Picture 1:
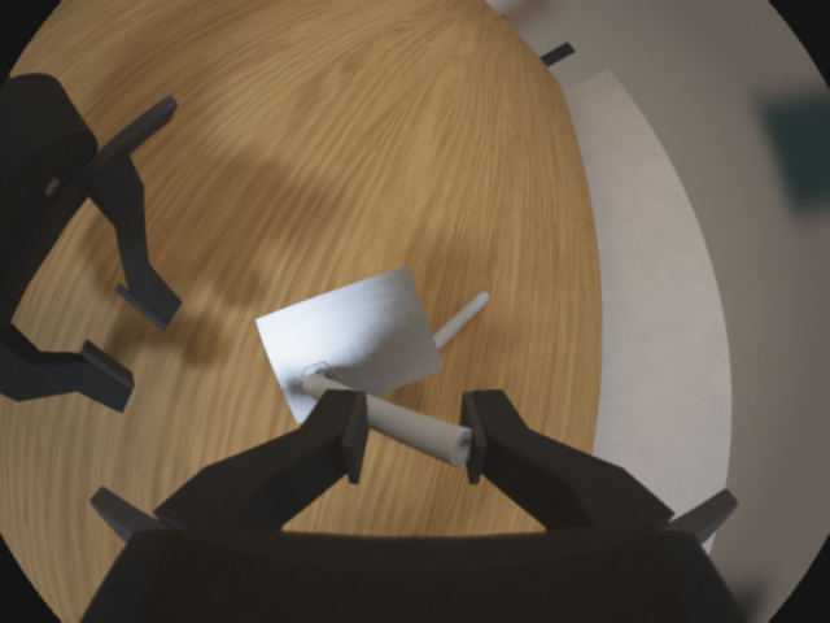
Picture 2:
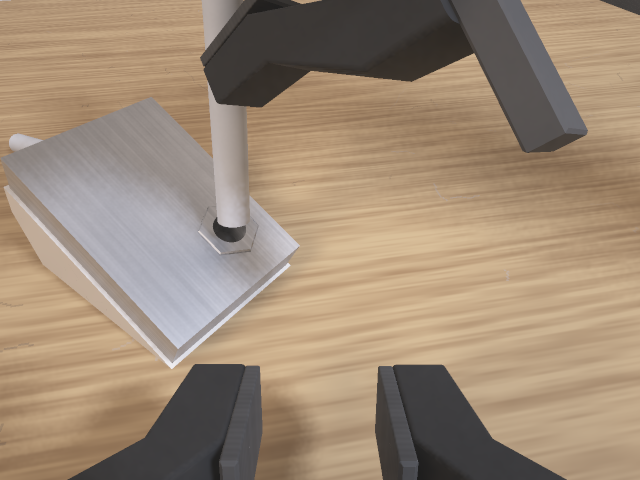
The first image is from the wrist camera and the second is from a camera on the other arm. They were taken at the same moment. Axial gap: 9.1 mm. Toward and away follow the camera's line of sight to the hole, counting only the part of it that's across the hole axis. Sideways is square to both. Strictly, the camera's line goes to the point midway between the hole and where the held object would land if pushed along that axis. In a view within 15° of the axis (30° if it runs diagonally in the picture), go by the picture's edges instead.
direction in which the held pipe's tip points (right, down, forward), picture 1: [-0.71, -0.01, 0.70]
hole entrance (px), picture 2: (229, 227)
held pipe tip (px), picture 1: (312, 384)

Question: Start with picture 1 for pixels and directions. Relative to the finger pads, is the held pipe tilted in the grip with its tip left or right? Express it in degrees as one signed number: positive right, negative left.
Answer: -45
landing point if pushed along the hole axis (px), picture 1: (315, 379)
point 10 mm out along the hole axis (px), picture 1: (317, 388)
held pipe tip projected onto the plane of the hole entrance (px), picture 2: (227, 235)
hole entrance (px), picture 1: (320, 382)
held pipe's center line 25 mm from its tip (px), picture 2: (229, 136)
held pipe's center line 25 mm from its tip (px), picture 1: (344, 399)

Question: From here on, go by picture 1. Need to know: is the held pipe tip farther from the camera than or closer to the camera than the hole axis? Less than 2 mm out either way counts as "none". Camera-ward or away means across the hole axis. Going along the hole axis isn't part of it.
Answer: none

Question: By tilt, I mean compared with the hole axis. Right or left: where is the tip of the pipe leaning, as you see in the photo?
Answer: left

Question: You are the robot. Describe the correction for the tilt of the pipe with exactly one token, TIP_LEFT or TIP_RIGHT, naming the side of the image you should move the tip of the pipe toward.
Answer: TIP_RIGHT
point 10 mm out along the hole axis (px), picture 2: (236, 210)
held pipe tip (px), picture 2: (233, 219)

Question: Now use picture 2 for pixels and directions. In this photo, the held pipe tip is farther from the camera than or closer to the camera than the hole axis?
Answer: closer

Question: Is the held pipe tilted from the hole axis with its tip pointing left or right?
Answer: right

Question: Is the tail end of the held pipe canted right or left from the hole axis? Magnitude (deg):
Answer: 22° left
